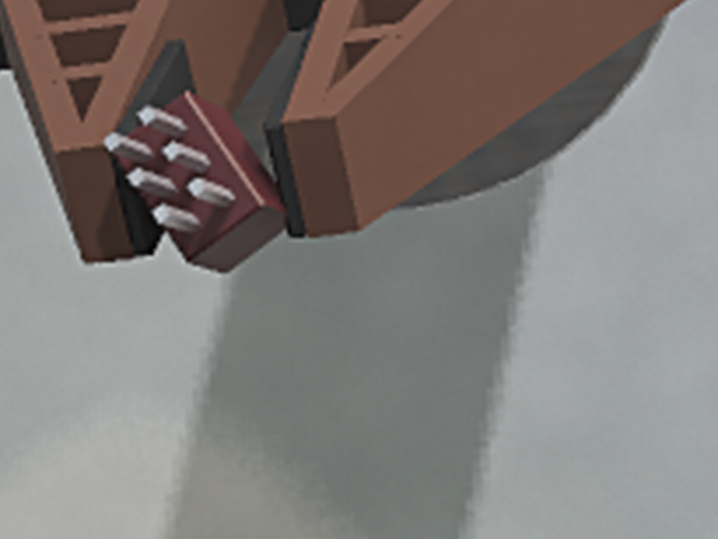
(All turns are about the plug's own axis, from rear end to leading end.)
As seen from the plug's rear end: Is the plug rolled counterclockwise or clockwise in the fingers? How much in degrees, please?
clockwise, 30°
